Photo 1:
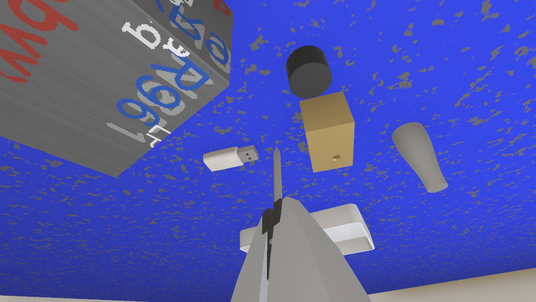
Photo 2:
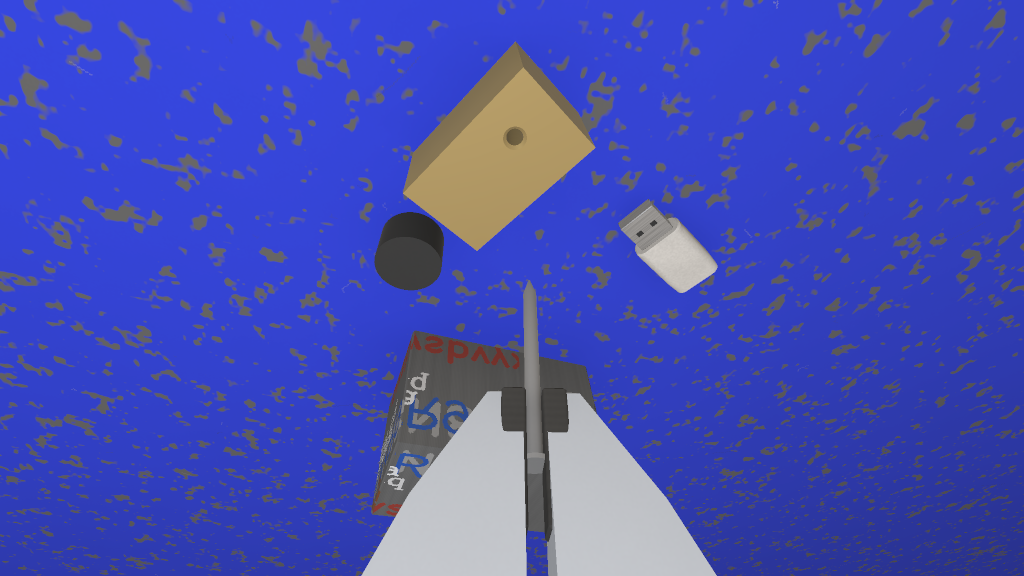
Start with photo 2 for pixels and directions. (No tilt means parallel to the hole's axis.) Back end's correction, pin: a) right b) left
a

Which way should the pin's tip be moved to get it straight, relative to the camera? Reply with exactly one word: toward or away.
away

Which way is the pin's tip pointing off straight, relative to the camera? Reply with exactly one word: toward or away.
toward

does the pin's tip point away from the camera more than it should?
no

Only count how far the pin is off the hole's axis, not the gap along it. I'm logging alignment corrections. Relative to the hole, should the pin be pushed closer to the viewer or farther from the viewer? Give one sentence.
It should be pushed closer to the viewer.

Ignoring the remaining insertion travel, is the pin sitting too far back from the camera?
Yes.
